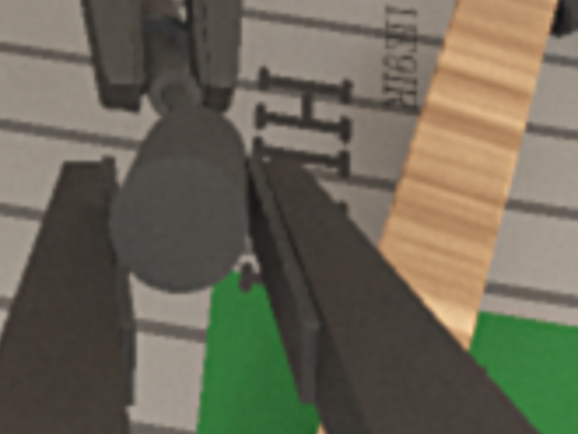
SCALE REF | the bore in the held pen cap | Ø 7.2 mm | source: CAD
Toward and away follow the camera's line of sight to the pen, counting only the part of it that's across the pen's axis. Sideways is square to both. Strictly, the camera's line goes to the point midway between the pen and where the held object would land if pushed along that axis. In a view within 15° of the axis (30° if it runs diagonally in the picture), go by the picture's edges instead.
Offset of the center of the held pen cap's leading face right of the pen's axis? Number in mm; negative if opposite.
-1.0

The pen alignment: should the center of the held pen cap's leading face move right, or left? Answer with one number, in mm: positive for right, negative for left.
+1.0

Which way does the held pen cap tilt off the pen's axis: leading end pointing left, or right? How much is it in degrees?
right, 4°

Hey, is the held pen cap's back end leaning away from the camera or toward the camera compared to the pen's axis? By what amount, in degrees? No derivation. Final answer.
toward, 15°

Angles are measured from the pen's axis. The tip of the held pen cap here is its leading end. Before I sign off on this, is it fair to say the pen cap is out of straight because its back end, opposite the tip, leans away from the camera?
No

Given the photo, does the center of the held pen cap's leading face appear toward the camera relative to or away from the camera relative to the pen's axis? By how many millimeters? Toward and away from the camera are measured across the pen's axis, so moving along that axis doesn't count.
toward, 0.6 mm

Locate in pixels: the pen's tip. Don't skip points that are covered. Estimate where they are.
(189, 125)

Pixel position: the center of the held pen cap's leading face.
(193, 158)

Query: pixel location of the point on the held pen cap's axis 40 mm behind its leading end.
(178, 224)

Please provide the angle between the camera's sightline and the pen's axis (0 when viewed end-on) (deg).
20°

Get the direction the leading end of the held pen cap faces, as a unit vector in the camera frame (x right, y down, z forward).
[0.12, -0.05, 0.99]

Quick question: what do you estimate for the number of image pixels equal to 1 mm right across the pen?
9.6

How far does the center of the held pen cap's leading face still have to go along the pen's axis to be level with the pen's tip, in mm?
11.1 mm

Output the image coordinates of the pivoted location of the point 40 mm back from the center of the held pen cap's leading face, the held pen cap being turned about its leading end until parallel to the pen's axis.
(273, 329)

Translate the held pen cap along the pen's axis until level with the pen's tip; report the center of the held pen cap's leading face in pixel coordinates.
(177, 124)
